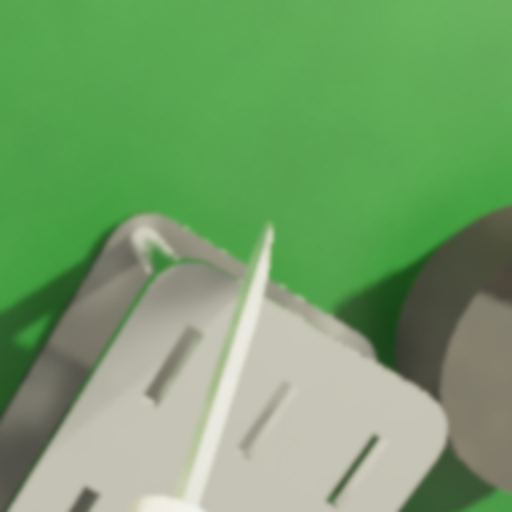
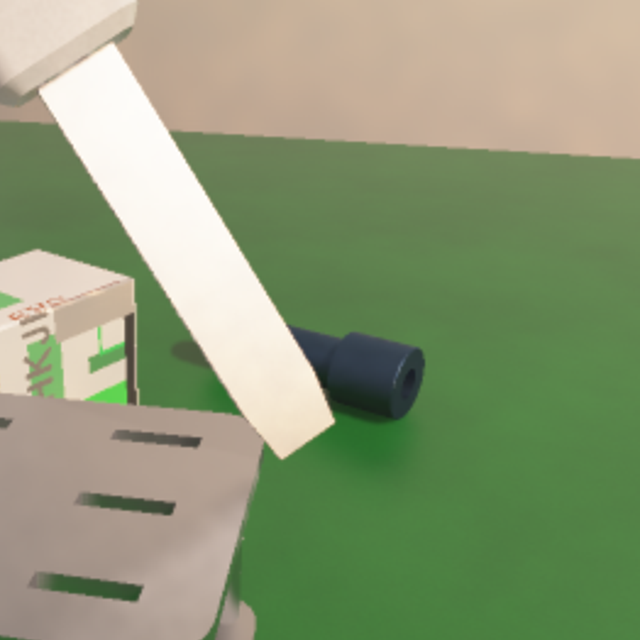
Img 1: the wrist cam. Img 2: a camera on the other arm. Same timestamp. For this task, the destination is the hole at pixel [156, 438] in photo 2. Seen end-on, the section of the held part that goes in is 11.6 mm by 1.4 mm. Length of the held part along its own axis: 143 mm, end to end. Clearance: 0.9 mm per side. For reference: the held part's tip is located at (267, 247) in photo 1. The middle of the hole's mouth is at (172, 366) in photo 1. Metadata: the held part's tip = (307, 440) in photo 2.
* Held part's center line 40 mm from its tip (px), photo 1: (205, 439)
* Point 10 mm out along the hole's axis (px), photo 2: (154, 377)
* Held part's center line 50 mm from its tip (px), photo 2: (112, 127)
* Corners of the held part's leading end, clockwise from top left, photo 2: (280, 459), (332, 421), (334, 422), (281, 459)
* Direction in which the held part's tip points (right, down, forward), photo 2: [0.54, 0.82, 0.19]
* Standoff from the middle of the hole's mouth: 0.28 cm
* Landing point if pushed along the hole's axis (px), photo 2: (306, 458)
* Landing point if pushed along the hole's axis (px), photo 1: (262, 243)
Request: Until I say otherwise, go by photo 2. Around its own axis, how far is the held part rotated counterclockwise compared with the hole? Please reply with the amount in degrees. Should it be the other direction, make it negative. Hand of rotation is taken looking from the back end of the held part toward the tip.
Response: 32
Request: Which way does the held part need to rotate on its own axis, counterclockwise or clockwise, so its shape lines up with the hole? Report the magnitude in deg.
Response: Clockwise, 32°
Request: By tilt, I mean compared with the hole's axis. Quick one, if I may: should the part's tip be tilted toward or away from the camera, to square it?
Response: Away
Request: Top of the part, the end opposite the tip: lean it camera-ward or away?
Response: Camera-ward
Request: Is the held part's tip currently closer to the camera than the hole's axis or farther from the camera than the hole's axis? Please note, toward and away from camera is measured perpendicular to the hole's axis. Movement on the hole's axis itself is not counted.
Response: Closer
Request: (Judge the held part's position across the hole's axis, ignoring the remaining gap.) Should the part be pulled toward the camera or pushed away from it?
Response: pushed
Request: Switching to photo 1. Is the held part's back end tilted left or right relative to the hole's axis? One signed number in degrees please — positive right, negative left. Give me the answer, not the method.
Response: -22
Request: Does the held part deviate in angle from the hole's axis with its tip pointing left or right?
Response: Right
